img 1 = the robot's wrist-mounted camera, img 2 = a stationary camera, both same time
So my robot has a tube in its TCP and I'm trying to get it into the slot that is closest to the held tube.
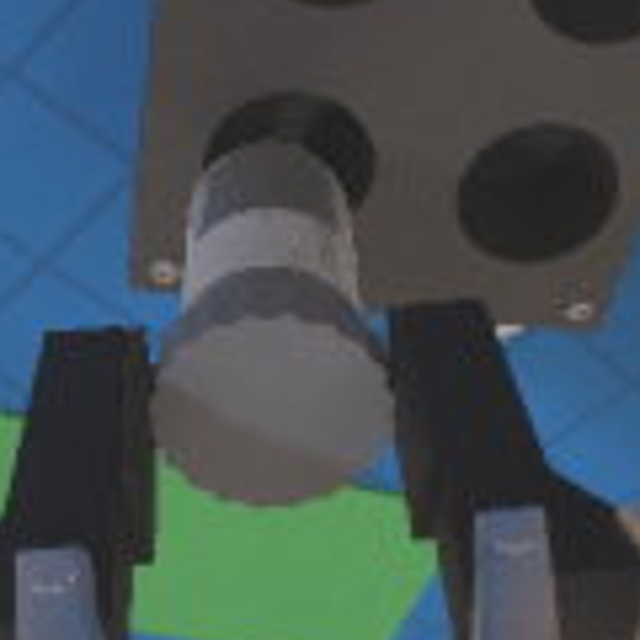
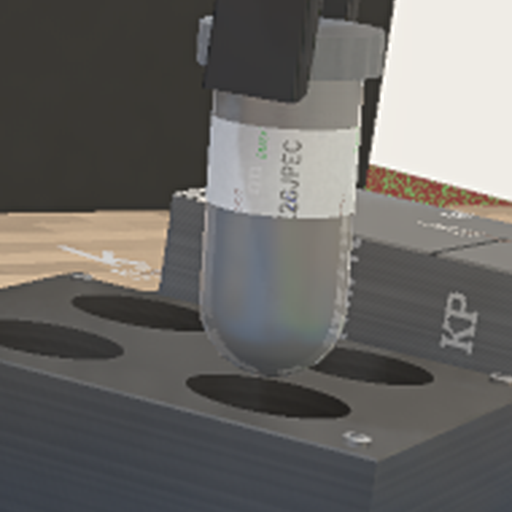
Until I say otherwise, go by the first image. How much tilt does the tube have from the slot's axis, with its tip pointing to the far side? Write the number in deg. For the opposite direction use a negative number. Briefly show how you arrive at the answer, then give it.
If it were straight, the tube would be seen about 33° from end-on
It's seen about 29° from end-on
Its tail end leans 33 - 29 = 4° to the near side, so its tip points to the far side
So: +4
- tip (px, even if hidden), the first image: [268, 184]
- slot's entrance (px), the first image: [290, 168]
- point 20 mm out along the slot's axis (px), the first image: [298, 243]
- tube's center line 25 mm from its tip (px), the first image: [270, 273]
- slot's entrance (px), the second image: [268, 396]
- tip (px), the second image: [267, 373]
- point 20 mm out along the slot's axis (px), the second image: [287, 275]
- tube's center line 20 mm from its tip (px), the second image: [276, 250]
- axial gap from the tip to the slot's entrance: 4.4 mm
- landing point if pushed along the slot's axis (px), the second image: [263, 400]
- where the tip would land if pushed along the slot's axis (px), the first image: [267, 169]
